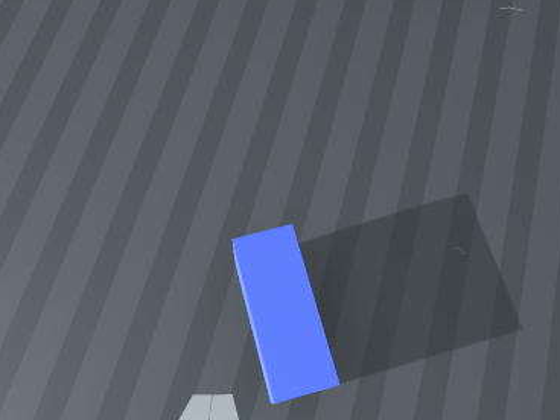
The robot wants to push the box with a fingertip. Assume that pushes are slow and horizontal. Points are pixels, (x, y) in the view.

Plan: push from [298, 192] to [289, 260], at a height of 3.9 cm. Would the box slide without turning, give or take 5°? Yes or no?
Yes

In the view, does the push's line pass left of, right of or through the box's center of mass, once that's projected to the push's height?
Through it

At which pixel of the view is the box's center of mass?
[281, 316]

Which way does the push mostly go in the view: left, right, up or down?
down
